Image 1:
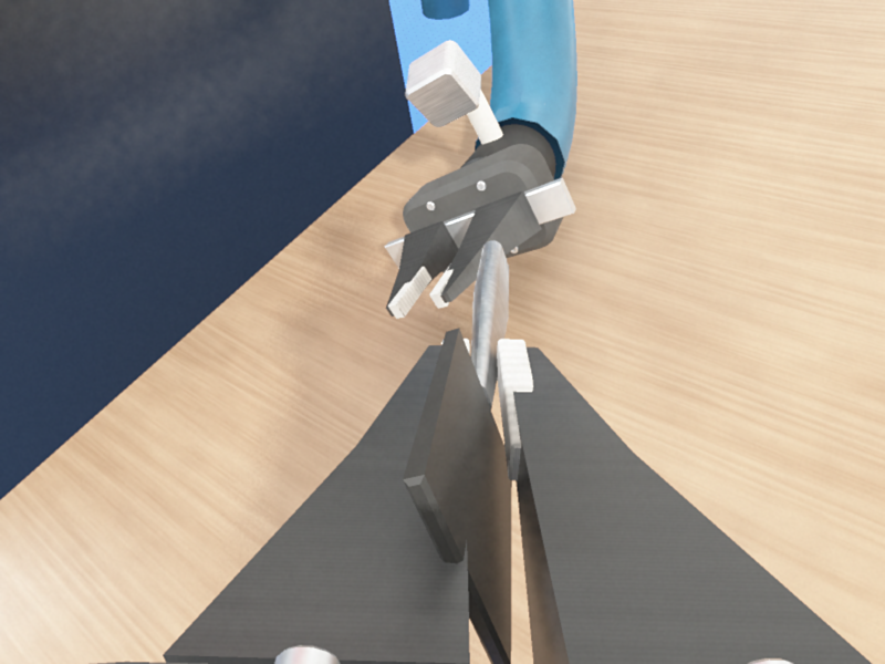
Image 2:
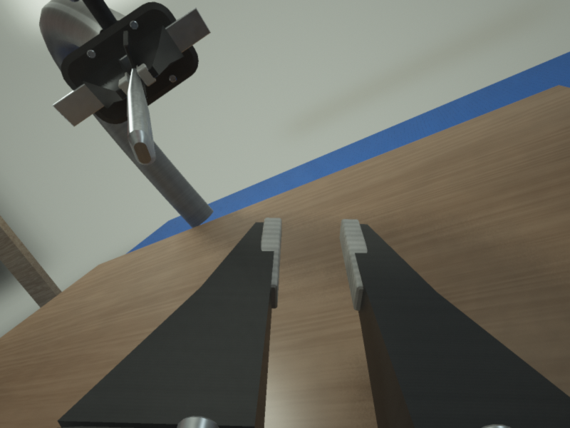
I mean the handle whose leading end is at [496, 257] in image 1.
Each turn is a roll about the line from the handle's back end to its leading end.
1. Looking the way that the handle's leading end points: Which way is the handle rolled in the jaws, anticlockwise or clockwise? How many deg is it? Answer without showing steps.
Anticlockwise, 21°
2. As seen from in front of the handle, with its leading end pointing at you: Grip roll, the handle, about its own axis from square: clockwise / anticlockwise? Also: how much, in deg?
Clockwise, 21°
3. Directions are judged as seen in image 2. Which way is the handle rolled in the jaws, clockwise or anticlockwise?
Clockwise
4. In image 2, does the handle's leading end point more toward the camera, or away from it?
Toward
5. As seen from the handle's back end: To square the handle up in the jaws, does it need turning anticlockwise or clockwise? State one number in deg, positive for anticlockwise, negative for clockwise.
-21
